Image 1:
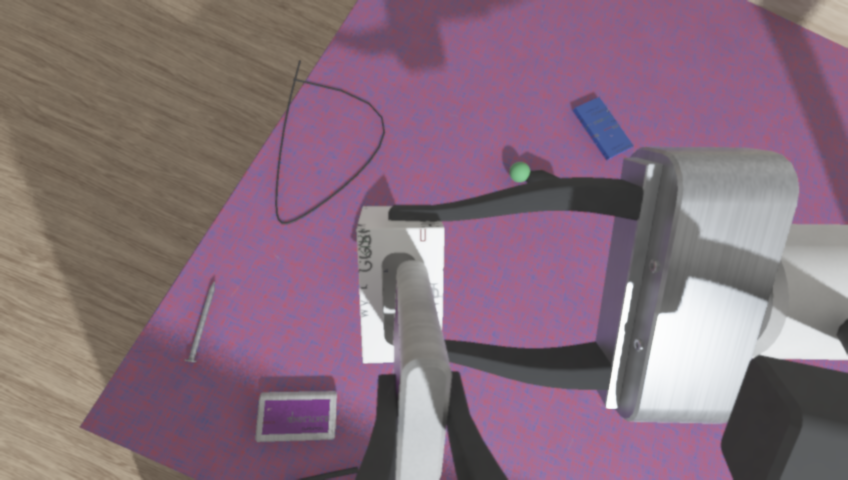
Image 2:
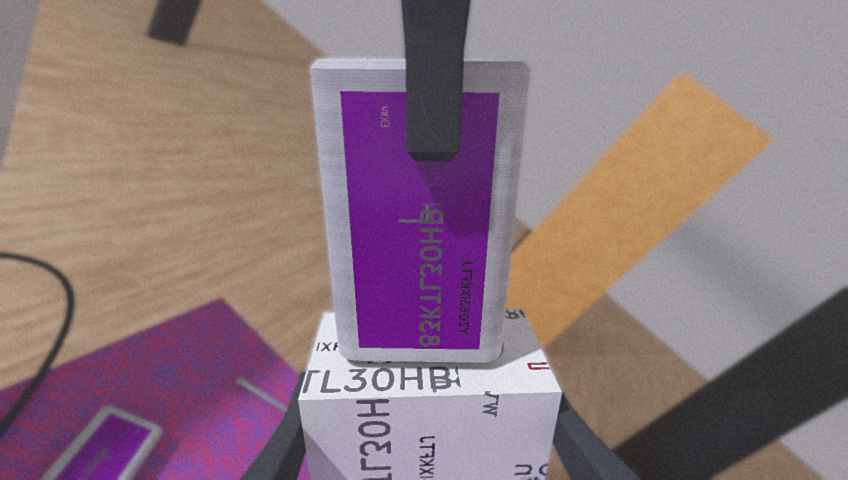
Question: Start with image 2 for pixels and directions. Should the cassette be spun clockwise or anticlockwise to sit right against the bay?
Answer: anticlockwise
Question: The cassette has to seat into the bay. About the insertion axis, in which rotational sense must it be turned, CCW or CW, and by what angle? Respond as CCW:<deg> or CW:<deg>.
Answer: CCW:4
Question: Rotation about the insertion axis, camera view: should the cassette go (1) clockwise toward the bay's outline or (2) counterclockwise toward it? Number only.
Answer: 2
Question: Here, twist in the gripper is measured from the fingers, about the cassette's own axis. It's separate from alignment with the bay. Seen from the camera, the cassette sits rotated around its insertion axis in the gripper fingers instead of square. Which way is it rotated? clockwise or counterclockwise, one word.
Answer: clockwise
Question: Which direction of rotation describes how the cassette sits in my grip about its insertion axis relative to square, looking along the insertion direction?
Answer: Clockwise
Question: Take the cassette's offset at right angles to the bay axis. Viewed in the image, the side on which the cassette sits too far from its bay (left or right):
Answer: Left
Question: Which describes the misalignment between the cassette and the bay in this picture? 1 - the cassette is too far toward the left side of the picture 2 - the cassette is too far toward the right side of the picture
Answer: 1
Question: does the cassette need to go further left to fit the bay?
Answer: no
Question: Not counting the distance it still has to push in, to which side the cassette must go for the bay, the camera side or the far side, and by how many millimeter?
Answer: To the far side, 4 mm.
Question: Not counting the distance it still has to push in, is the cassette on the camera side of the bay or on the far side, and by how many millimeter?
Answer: On the camera side, 4 mm.
